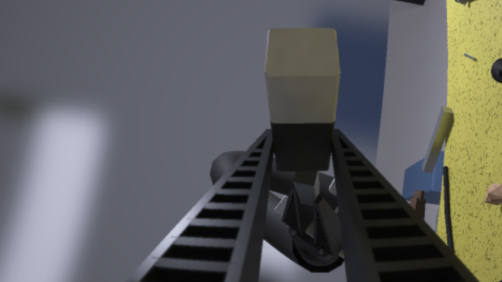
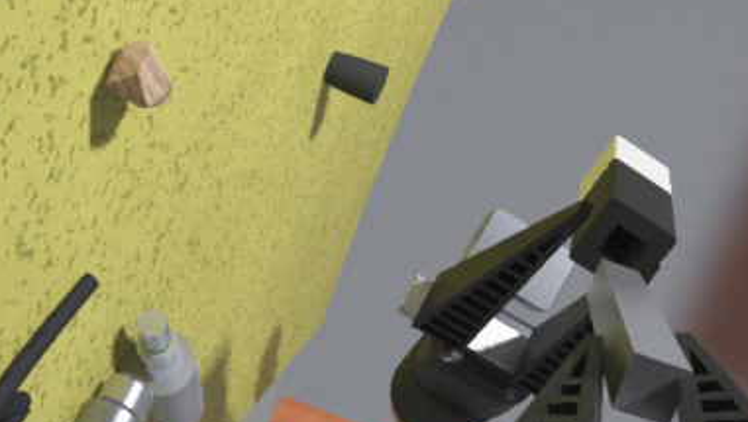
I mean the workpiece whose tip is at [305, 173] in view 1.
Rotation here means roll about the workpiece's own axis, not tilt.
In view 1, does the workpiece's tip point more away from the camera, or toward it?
toward
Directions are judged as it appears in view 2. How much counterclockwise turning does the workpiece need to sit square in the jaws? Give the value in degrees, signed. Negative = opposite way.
22.9
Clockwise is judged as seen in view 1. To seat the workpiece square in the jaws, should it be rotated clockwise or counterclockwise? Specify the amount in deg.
clockwise, 22.9°
